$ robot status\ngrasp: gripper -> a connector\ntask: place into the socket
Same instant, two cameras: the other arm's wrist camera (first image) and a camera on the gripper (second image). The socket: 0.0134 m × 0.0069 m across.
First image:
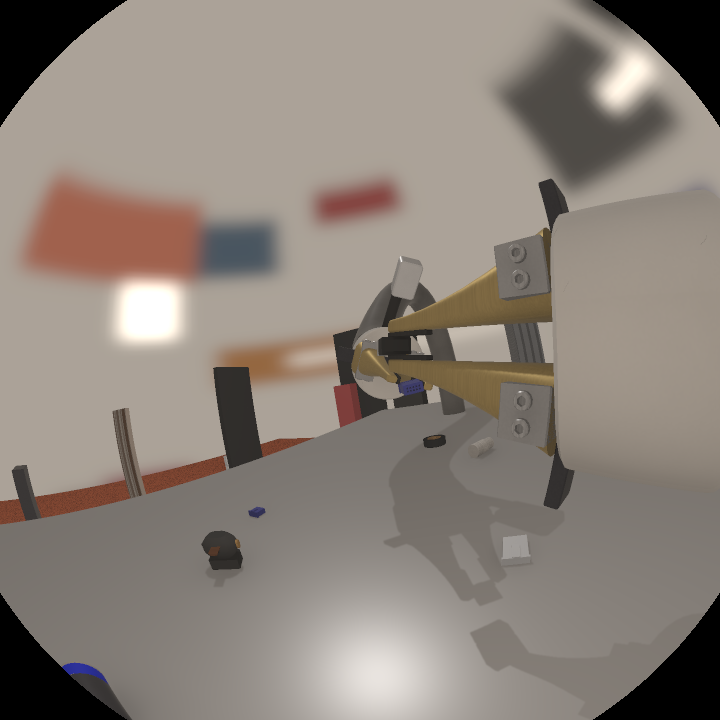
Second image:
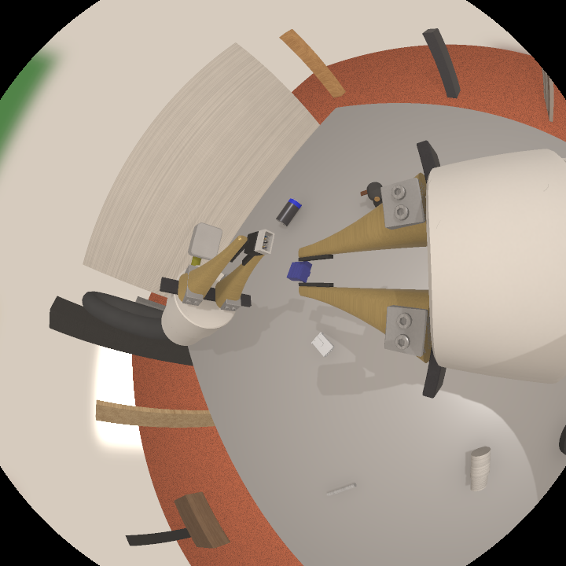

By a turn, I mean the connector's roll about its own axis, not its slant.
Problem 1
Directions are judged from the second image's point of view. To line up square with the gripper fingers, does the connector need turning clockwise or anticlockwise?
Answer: anticlockwise
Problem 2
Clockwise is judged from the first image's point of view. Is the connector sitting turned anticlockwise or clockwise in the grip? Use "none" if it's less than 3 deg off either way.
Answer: anticlockwise
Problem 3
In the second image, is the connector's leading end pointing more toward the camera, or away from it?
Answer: away
